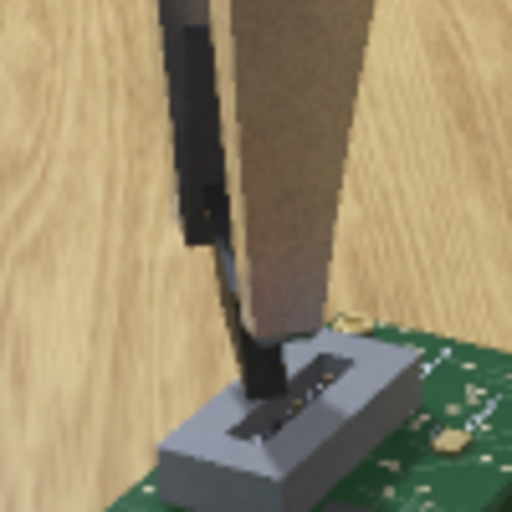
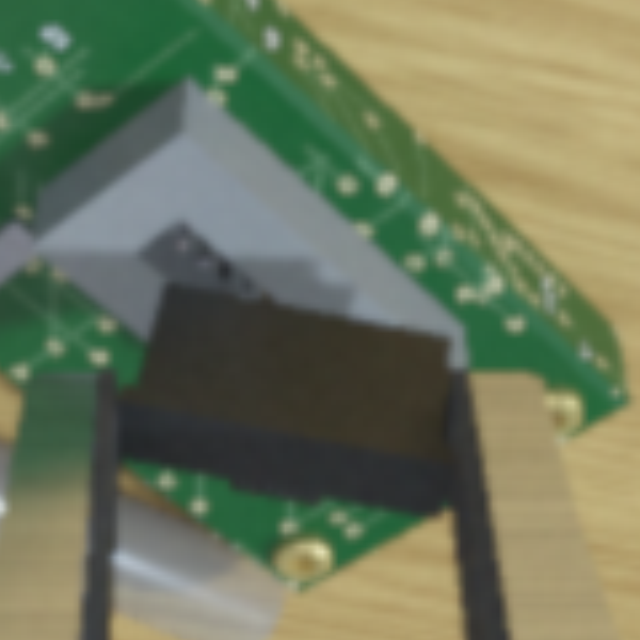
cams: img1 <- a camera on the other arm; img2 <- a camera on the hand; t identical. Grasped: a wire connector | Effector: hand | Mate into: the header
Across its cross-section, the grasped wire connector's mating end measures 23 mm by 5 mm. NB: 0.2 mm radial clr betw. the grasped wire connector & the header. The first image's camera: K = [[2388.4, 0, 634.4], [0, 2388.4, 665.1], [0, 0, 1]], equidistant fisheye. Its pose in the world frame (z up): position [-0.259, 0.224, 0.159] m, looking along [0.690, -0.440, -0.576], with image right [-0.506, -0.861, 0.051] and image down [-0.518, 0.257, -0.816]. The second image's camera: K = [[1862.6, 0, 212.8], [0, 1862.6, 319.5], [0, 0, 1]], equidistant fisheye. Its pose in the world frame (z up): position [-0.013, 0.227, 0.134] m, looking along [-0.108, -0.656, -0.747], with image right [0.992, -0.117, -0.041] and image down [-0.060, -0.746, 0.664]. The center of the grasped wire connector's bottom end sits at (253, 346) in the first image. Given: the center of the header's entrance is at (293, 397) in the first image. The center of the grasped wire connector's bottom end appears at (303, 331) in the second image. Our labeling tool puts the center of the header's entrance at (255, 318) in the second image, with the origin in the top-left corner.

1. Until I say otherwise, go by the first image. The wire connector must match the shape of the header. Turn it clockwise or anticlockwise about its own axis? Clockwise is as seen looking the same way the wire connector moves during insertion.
Clockwise
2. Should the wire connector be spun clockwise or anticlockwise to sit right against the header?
clockwise
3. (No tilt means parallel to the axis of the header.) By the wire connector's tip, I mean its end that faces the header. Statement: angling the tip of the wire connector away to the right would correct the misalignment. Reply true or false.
false
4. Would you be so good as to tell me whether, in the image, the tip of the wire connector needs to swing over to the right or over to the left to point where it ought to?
It needs to swing 4° over to the left.
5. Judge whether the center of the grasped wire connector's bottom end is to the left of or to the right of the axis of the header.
Left
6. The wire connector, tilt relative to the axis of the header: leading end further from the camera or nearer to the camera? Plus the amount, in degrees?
Further, 7°
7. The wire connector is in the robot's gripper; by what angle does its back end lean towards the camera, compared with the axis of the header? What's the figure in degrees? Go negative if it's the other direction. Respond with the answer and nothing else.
7
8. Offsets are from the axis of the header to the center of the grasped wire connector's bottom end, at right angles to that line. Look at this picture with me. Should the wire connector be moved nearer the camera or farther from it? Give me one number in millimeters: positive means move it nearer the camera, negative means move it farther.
+2.8 mm
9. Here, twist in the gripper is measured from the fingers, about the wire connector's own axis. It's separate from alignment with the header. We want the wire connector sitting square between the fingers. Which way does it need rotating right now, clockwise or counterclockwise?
It needs rotating counterclockwise, by 8°.
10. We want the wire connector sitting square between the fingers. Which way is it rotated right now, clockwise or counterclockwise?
Right now it's rotated clockwise, by 8°.
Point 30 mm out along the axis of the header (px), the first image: (288, 167)
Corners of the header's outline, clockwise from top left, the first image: (223, 435), (321, 352), (359, 361), (262, 445)
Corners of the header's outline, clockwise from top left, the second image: (132, 252), (180, 218), (371, 380), (324, 410)
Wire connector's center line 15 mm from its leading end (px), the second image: (283, 453)
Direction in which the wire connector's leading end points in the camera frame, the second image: [0.14, -0.58, 0.80]
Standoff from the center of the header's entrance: 5.6 mm
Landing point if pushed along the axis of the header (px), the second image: (304, 285)
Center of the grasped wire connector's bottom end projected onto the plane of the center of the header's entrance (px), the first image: (254, 387)
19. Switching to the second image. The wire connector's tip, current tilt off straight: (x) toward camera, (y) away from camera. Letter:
y
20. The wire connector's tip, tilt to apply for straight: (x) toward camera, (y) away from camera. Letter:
x
